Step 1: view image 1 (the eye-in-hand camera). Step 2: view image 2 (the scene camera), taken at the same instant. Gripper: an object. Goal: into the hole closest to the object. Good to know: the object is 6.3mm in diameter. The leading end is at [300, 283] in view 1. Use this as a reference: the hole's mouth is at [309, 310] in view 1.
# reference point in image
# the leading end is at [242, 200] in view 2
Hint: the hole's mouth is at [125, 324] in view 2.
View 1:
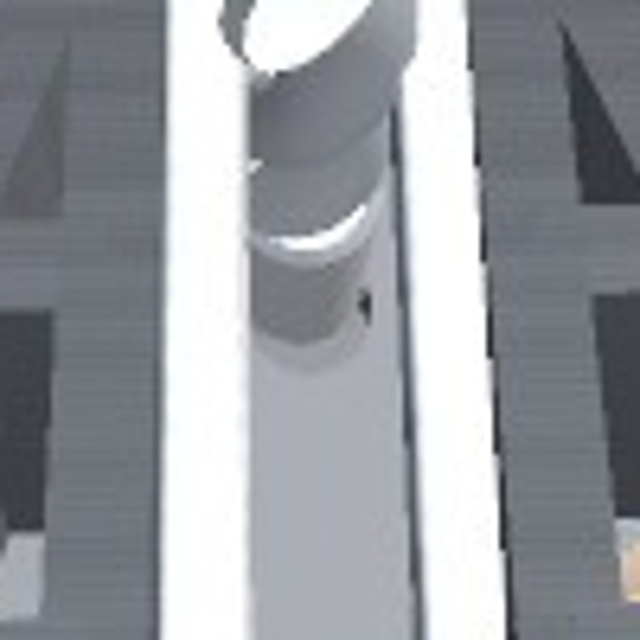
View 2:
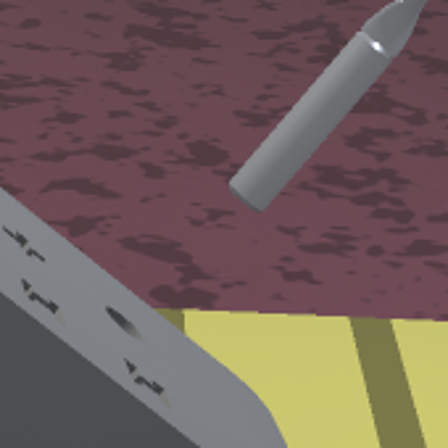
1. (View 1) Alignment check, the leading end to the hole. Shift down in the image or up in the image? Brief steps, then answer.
Leading end at [300, 283], hole at [309, 310]
Gap along the axis ≈ 24.3 mm
Pushed straight in, it lands at [313, 345]
Its miss has a component of 35.2 px down in the image
Scale that way ≈ 17.13 px/mm
Offset = 35.2 / 17.13 = 2.1 mm
So: Up
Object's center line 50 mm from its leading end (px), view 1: [314, 83]
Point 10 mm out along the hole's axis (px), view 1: [304, 284]
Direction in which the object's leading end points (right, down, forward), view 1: [-0.02, 0.32, 0.95]
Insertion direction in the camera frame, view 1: [0.03, 0.33, 0.94]
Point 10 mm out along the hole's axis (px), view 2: [172, 273]
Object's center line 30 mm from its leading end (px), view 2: [383, 36]
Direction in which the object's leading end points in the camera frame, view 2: [-0.63, 0.75, 0.19]
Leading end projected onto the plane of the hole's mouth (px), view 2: [128, 324]
